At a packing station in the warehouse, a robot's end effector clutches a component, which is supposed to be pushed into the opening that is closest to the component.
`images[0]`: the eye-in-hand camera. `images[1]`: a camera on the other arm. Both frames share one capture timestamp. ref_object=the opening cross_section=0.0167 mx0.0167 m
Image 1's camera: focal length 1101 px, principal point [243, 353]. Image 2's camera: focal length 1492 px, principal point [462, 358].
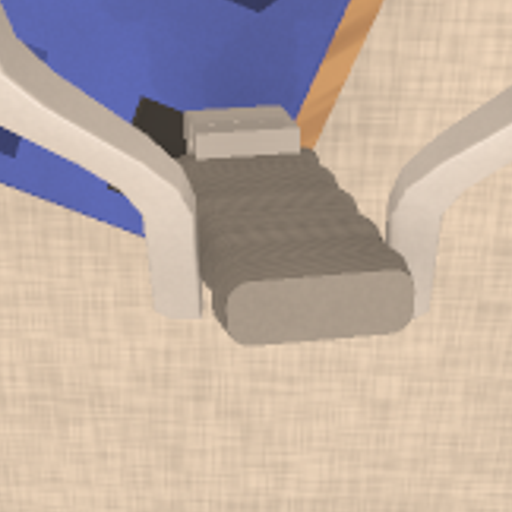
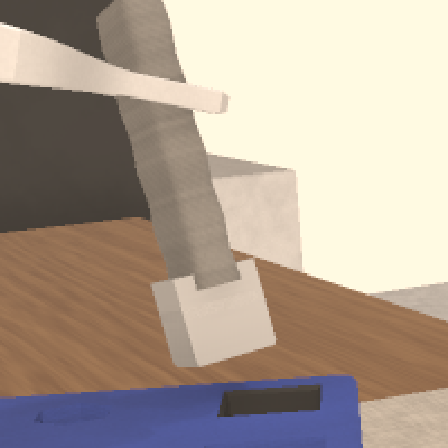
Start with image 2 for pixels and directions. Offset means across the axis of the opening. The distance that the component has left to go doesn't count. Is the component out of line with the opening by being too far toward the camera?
No

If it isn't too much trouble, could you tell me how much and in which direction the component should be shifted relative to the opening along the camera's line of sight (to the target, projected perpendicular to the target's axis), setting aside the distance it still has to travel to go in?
8.7 mm toward the camera

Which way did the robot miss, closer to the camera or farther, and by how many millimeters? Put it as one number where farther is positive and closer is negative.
+8.7 mm

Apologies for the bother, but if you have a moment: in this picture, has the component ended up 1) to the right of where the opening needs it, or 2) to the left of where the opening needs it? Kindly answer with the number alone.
2

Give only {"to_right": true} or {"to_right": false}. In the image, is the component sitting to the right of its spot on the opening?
{"to_right": false}

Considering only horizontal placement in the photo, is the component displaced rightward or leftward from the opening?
It's displaced leftward.

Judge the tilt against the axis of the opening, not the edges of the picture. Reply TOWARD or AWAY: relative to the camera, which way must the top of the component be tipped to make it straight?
TOWARD

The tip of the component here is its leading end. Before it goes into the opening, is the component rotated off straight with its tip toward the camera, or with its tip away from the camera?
It's rotated with its tip toward the camera.

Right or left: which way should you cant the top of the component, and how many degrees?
Right, 11 degrees
